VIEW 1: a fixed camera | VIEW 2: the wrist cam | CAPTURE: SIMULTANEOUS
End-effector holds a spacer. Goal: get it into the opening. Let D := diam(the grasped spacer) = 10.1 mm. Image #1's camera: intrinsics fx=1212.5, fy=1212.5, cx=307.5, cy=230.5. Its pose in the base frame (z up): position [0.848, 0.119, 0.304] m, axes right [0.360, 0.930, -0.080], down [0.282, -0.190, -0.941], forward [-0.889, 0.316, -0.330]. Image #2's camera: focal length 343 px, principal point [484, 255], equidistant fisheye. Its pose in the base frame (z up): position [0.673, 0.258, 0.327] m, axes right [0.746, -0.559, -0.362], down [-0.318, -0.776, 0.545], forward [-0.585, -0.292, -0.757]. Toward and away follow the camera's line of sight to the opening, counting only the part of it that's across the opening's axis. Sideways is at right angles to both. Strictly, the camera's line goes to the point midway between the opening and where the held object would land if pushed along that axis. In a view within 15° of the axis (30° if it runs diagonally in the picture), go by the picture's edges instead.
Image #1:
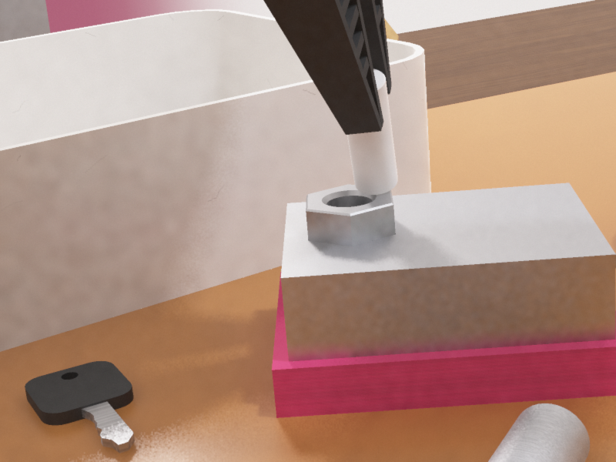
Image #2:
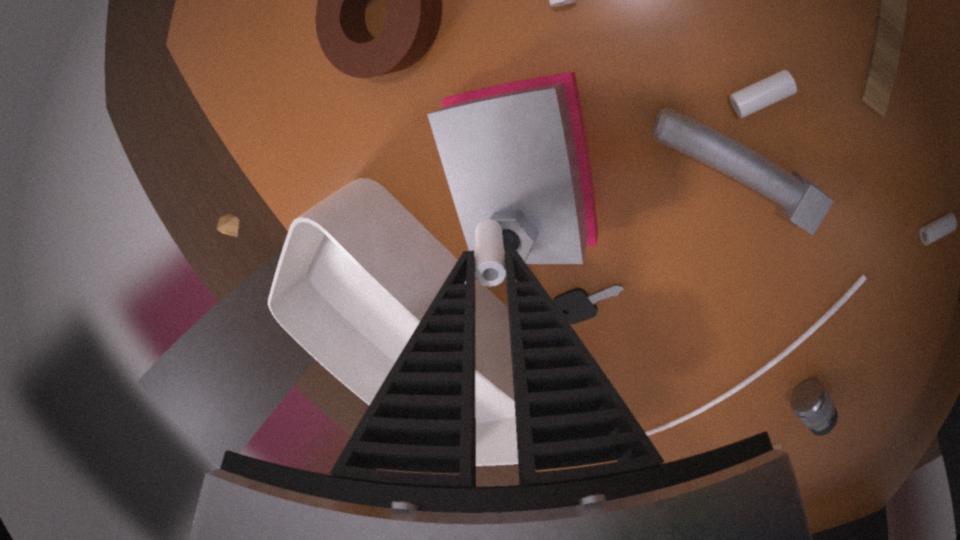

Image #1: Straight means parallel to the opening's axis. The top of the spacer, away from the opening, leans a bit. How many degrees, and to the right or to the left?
4° to the left
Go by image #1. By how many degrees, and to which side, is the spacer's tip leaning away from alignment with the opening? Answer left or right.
4 degrees, right
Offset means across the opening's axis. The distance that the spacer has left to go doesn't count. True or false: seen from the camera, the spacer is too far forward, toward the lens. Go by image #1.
False
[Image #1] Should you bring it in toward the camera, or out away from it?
In toward the camera
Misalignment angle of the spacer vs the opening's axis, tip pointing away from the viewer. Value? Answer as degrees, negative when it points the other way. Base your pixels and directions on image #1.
+21
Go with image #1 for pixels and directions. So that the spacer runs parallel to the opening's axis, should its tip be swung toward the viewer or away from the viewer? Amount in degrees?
21° toward
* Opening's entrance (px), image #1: [349, 198]
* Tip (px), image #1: [376, 180]
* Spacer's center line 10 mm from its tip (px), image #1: [371, 146]
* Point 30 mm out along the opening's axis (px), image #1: [339, 69]
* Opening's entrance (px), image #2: [506, 242]
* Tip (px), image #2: [488, 230]
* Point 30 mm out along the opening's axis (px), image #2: [478, 289]
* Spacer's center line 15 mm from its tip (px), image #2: [489, 251]
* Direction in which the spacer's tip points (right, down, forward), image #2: [-0.01, -0.56, 0.83]
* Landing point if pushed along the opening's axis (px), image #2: [490, 228]
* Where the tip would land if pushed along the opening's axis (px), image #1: [376, 189]
